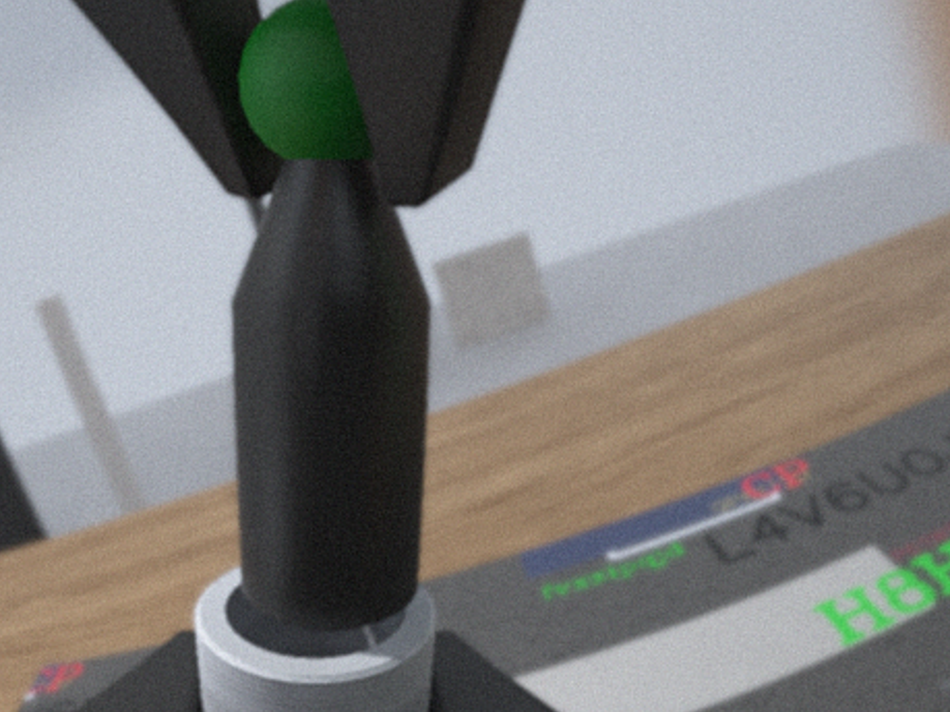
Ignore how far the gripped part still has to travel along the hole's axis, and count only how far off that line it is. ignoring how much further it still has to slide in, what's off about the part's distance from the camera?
it's too far
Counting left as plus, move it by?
1.2 mm
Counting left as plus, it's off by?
-1.2 mm
